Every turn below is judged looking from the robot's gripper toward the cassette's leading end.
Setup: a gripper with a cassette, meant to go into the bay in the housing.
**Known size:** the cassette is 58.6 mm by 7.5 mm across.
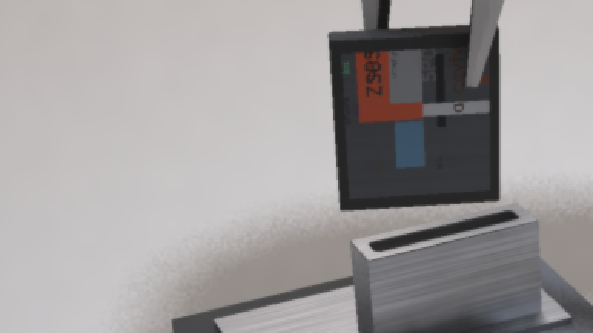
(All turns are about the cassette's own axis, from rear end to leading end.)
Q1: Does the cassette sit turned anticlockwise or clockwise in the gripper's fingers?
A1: anticlockwise
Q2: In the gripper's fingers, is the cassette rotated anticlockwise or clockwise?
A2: anticlockwise
